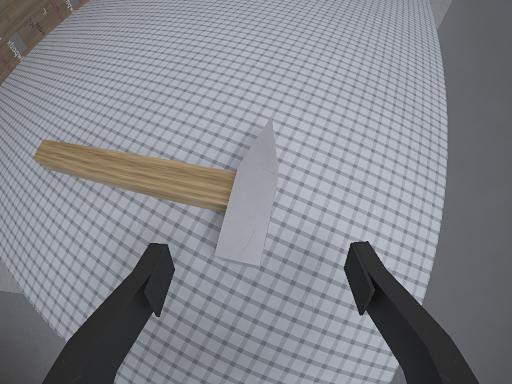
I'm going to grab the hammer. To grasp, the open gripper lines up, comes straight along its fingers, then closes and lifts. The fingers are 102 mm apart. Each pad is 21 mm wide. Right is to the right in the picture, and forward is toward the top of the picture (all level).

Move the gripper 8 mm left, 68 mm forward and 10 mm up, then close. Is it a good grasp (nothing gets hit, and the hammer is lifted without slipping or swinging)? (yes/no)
no

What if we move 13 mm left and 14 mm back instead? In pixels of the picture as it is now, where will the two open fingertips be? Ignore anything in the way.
[150, 279] and [326, 281]

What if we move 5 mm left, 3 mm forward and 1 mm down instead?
[165, 251] and [338, 251]

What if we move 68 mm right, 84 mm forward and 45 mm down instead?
[279, 164] and [387, 165]

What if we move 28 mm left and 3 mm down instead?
[132, 254] and [299, 258]

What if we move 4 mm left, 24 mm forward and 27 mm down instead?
[181, 228] and [325, 227]

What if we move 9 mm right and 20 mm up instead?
[175, 253] and [375, 249]

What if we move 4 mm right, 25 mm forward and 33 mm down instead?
[194, 229] and [333, 228]
